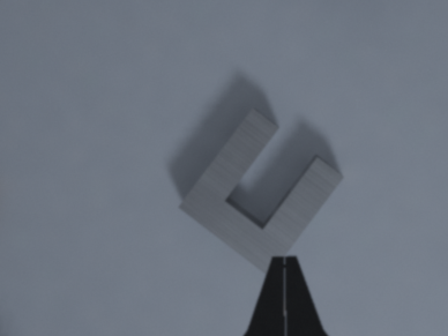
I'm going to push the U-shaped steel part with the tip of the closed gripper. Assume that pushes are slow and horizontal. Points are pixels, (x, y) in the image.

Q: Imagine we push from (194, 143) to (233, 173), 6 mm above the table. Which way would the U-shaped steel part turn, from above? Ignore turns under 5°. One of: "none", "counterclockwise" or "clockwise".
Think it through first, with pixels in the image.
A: In the image, it goes mostly right.
The center of mass is at (257, 195).
The push's line passes through the center of mass.
Pushing right, through the center of mass, slides it with almost no turn.
Answer: none
